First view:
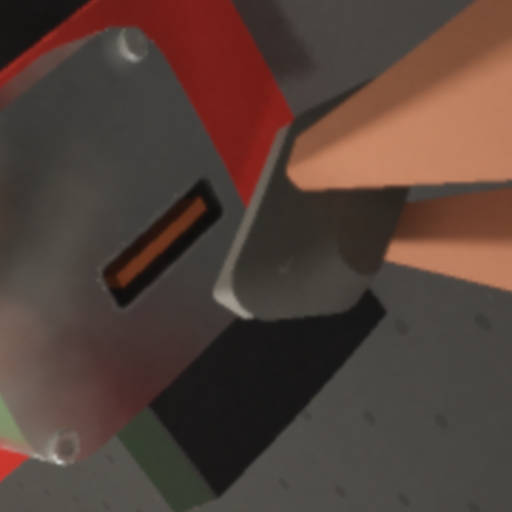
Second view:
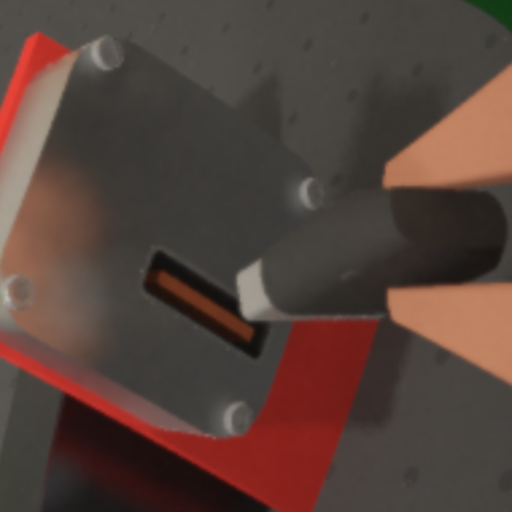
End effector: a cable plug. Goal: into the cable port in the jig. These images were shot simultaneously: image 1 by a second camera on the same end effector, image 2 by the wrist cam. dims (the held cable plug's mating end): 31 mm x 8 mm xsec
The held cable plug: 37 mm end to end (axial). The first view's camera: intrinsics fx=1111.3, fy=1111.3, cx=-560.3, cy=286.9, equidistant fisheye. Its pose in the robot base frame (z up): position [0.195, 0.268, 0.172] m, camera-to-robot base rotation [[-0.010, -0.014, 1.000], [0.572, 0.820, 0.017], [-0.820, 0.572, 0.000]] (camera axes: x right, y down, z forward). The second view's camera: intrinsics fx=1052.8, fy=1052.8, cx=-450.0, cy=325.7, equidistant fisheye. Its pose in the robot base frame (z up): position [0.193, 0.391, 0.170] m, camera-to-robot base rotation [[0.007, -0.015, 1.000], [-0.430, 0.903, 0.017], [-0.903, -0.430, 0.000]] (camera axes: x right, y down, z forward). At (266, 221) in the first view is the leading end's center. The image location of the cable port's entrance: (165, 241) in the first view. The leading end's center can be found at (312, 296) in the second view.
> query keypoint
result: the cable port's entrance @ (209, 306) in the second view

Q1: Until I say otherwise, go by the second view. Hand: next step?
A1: Tilt the cable plug's back end 16 deg down in the image and 4 deg away from the camera, pivoting on its leading end. Twist it 25 deg clockwise, as seen from its back end. Move the cable plug 1.1 mm down in the image and 1.8 mm towards the camera. Then push it straight in.
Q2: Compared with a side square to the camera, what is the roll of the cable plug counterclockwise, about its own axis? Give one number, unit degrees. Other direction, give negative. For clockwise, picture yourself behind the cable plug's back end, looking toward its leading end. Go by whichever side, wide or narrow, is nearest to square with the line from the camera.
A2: -21
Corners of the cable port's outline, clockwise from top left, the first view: (98, 272), (205, 173), (225, 212), (120, 312)
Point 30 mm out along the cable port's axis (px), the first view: (272, 234)
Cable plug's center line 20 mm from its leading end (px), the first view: (324, 203)
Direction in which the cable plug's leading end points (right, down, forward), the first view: [0.27, 0.07, 0.96]
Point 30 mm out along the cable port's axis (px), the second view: (310, 303)
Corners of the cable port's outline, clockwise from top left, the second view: (155, 247), (272, 322), (258, 362), (140, 289)
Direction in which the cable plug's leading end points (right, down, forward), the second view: [0.07, 0.27, 0.96]
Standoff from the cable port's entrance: 28.5 mm
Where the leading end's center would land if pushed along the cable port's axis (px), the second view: (216, 300)
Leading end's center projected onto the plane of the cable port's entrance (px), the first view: (164, 229)
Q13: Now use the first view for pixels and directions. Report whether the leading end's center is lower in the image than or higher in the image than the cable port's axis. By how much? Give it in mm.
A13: Higher, 2.1 mm
